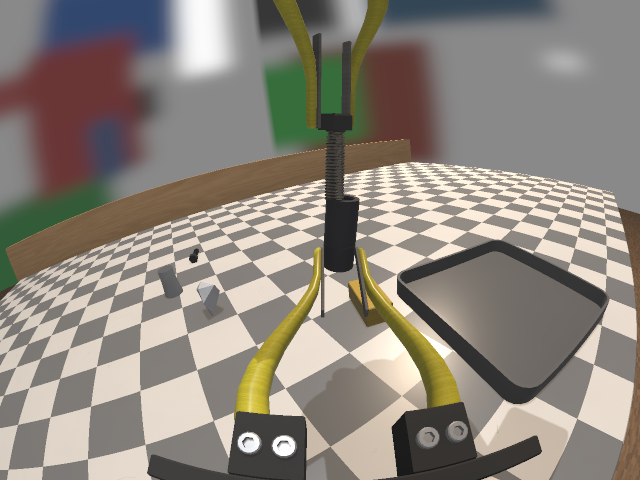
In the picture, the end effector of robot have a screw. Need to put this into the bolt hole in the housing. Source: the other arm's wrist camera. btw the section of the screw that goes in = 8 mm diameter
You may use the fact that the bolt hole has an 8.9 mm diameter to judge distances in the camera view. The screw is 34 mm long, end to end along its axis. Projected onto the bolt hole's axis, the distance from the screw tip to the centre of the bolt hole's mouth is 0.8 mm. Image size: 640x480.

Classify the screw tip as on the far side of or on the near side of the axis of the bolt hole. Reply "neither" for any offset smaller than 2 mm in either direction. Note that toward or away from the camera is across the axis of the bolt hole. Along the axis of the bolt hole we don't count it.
near side
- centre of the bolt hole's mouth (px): (342, 197)
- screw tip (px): (334, 199)
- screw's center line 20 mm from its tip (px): (335, 149)
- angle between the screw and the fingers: 0.0°
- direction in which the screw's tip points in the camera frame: [-0.01, 0.91, 0.42]
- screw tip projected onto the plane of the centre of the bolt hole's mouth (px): (334, 201)
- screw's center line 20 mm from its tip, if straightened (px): (337, 149)
